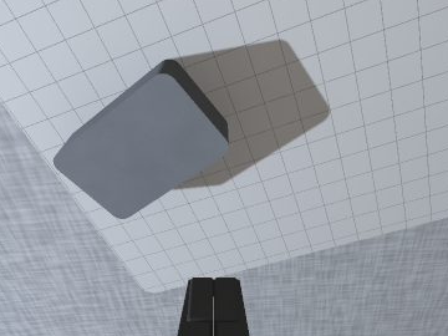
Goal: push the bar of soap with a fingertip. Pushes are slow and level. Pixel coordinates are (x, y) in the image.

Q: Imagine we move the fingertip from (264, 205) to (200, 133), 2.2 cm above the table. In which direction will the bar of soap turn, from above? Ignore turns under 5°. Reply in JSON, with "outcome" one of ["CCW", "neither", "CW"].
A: {"outcome": "CCW"}
